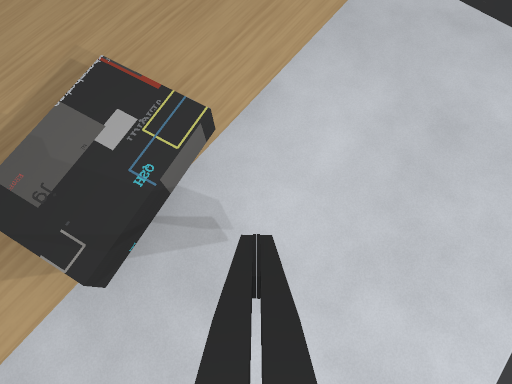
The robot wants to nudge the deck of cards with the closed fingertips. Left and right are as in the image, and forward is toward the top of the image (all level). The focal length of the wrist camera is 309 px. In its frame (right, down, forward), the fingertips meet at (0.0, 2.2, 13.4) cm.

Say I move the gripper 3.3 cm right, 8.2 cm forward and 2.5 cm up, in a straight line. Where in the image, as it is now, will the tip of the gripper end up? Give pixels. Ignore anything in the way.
(330, 49)

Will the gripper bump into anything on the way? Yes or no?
No
